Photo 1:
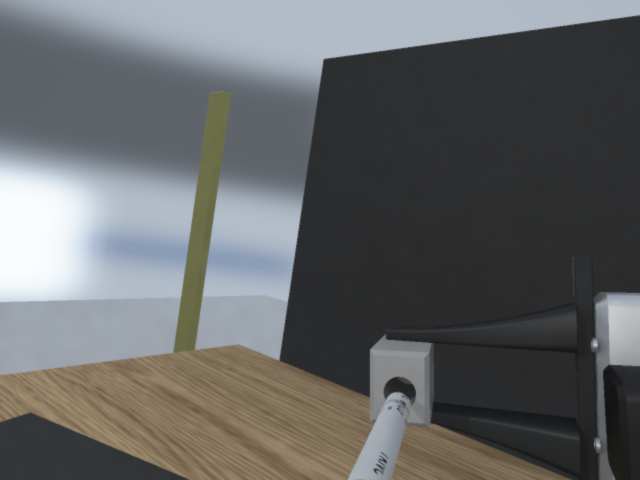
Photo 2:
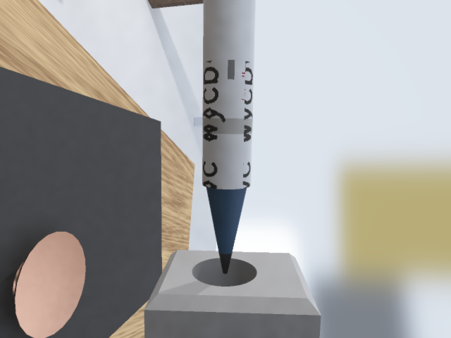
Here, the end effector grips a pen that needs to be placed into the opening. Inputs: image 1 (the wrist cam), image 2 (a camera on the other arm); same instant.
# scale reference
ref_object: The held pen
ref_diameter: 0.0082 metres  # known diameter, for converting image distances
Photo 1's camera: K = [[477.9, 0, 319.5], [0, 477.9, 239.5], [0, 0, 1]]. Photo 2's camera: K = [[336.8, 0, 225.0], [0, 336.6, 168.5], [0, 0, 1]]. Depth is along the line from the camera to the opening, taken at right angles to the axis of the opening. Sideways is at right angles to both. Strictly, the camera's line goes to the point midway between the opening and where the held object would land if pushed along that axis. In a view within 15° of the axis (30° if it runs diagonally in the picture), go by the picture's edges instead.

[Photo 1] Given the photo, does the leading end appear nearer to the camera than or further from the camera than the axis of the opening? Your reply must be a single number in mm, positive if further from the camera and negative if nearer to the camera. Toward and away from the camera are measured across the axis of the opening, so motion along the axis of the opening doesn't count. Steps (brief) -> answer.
Photo 1: leading end at [402, 392], opening at [399, 393]
Photo 2: leading end at [225, 272], opening at [224, 270]
Let g be the gap along the axis, d the offset away from photo 1's camera, and s the offset to the right in photo 1
s ≈ 1.0 mm
In photo 1 it looks -0.5 mm out along the axis: 0.26 g + 0.96 d - 0.01 s = -0.5
In photo 2 it looks -0.3 mm out along the axis: 0.91 g + 0.16 d - 0.39 s = -0.3
Solving: g = 0.2 mm, d = -0.6 mm
=> -0.6
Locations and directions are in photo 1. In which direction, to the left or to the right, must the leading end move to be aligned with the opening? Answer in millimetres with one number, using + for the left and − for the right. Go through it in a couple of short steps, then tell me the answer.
Leading end at [402, 392], opening at [399, 393]
Gap along the axis ≈ 0.1 mm
Pushed straight in, it lands at [402, 392]
Its miss has a component of 2.9 px to the right
Scale that way ≈ 2.89 px/mm
Offset = 2.9 / 2.89 = 1.0 mm
=> 1.0
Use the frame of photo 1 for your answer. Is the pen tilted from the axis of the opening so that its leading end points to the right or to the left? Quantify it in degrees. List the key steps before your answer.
Leading end at [402, 392]
50 mm back along its center line: [384, 441]
If it were straight, that would be at [384, 441]
The difference has a component of 0.0 px to the left
At about 4.04 px/mm, that's 0.0 / 4.04 = 0.0 mm
Its back end leans asin(0.0 / 50) = 0° that way
=> 0°
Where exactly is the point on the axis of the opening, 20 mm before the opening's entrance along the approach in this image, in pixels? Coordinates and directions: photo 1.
[393, 408]
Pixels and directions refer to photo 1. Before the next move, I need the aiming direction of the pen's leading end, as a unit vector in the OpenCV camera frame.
[0.26, 0.06, 0.96]
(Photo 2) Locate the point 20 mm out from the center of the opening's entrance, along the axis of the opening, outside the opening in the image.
[226, 160]
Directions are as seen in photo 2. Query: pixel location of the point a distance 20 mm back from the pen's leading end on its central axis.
[227, 159]
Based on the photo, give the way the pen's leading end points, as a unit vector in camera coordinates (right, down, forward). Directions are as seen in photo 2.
[-0.02, 0.99, 0.14]
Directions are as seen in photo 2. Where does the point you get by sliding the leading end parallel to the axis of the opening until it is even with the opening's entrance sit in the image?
[225, 273]
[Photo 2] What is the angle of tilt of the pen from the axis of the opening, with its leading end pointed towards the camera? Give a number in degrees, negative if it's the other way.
0
